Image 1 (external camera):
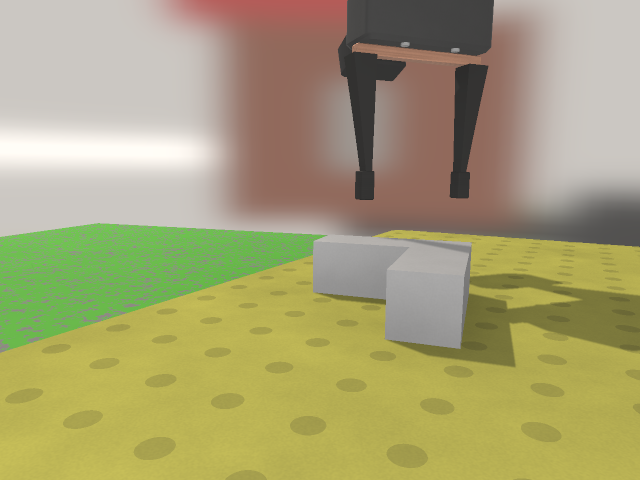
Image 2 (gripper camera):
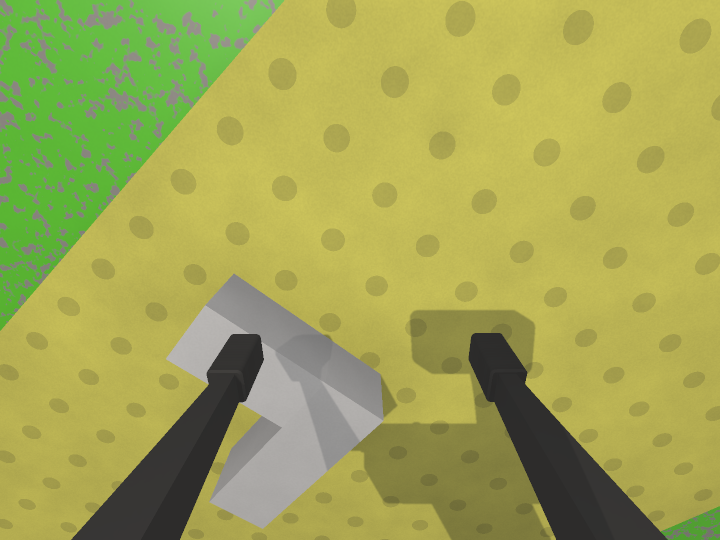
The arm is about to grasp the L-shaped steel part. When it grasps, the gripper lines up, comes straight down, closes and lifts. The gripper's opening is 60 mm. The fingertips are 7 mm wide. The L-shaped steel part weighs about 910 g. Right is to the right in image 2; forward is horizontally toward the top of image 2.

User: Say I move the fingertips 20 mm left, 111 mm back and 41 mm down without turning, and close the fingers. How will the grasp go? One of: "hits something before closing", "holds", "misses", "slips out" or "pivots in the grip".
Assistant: hits something before closing

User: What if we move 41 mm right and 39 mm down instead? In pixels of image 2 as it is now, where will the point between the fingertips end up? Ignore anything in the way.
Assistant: (468, 290)
